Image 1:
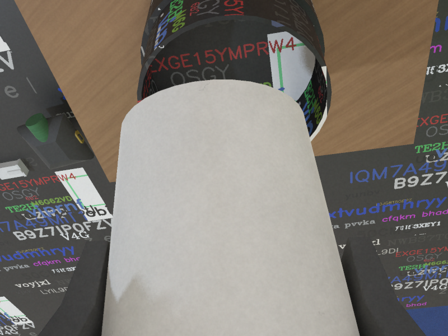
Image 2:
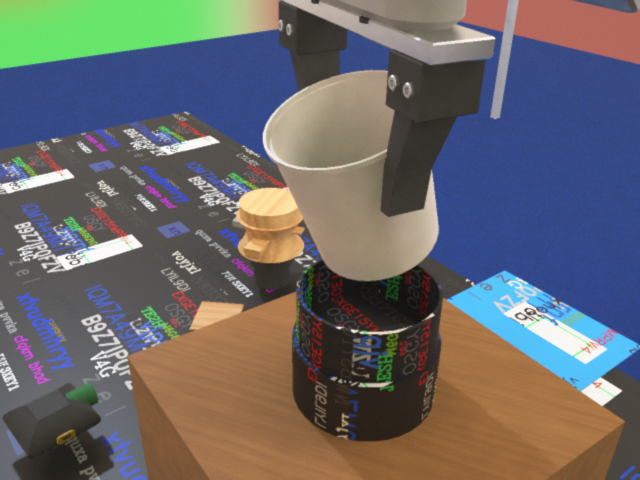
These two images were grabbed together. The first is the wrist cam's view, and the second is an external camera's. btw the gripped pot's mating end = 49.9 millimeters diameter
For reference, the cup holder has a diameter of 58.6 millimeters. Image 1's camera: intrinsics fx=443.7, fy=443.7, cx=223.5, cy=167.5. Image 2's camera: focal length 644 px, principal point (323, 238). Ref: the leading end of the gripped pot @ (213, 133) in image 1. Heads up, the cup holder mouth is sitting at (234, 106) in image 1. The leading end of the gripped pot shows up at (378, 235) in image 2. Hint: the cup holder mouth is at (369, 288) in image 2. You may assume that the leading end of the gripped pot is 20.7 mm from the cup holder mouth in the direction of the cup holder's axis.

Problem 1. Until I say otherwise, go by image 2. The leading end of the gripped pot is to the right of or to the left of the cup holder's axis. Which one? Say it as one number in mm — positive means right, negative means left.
2
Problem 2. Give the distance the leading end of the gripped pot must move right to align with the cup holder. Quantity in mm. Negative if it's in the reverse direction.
-2
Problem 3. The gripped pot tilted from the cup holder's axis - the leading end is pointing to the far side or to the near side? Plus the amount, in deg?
14.4° to the far side
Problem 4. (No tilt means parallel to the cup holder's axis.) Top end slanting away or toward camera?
toward
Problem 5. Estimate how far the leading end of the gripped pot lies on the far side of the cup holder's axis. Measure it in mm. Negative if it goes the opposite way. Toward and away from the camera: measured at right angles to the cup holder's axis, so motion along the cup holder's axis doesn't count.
9
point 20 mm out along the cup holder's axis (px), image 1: (235, 148)
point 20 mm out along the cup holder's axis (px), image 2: (372, 247)
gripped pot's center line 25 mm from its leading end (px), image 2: (364, 190)
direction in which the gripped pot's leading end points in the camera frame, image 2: [0.26, 0.71, 0.66]
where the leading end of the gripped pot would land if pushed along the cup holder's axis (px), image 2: (375, 277)
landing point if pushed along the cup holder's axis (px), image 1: (214, 89)
